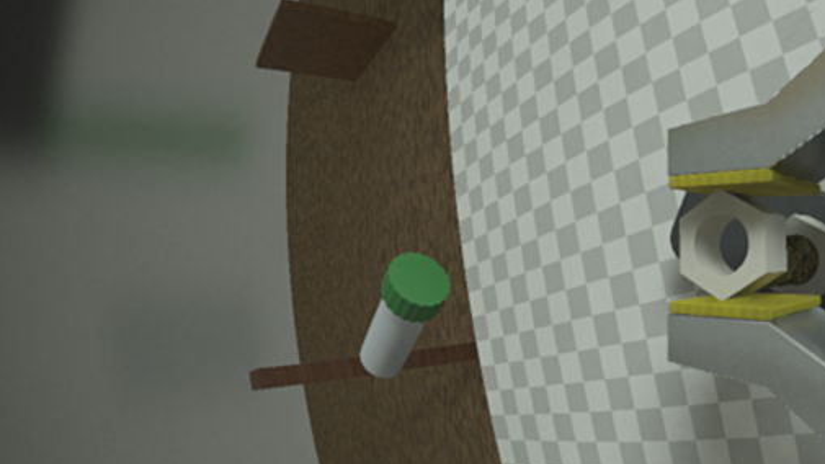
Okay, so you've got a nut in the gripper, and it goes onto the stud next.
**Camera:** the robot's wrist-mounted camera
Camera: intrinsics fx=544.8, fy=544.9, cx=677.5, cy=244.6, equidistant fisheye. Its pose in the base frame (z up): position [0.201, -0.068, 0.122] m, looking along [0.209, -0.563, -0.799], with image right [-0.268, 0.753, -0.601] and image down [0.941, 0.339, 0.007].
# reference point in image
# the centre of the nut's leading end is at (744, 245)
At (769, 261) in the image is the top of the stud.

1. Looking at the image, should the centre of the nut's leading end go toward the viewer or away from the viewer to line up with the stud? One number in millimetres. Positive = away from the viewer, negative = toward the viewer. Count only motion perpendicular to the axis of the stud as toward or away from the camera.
-1
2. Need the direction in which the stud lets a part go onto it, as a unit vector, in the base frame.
[0.00, 0.00, -1.00]
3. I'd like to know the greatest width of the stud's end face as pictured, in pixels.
51 px
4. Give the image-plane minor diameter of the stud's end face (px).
45 px
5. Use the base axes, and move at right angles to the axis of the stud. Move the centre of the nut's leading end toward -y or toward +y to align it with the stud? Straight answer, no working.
+y
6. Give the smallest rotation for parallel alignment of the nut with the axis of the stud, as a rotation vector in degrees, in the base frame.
[2, 2, 0]
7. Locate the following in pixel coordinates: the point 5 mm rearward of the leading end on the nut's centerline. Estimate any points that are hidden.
(731, 244)
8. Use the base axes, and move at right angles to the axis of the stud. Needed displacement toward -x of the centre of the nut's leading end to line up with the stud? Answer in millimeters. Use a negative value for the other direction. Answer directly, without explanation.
-3
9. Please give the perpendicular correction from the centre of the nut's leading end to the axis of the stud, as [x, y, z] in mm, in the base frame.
[2.5, 2.3, 0.0]
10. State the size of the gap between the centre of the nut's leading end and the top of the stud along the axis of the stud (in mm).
7 mm
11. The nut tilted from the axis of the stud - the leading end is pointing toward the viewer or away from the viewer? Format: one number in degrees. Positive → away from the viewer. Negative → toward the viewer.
2
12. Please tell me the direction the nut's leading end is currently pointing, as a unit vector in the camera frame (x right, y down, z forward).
[0.57, 0.01, 0.82]
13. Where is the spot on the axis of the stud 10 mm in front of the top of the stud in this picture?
(742, 263)
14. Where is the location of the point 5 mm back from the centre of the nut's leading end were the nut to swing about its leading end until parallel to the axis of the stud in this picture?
(730, 245)
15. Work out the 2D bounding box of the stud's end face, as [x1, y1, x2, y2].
[747, 235, 792, 287]
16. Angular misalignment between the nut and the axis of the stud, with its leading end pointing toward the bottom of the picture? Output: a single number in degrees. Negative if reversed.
1
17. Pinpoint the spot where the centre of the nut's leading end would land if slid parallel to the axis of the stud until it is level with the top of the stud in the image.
(763, 244)
